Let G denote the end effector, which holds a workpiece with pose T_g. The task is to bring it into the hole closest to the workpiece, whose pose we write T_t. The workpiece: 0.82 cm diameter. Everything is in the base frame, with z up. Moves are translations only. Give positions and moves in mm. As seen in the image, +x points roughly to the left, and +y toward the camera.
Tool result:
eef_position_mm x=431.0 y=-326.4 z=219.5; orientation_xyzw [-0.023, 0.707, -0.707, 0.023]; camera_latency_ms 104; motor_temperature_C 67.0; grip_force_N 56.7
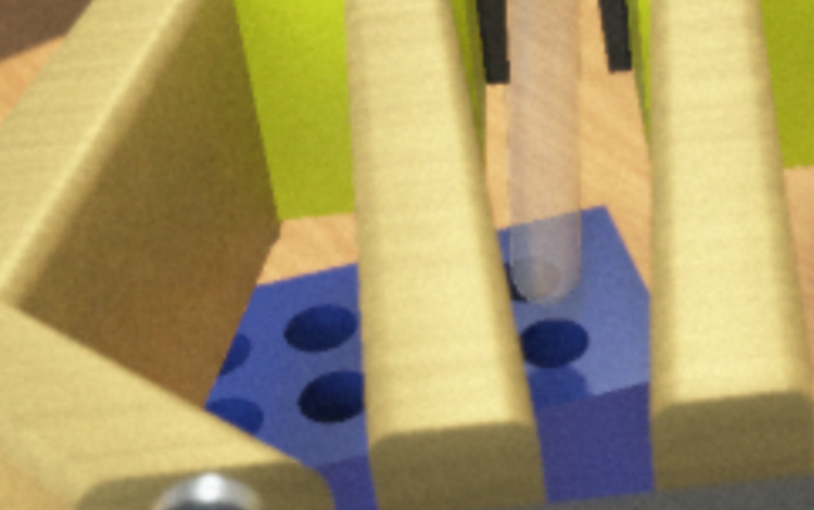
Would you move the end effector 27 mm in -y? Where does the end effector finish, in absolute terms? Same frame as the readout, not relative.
x=431.0 y=-353.4 z=219.5

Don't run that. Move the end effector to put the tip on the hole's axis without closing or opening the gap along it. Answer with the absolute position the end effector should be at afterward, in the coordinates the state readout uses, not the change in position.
x=431.0 y=-326.6 z=219.5
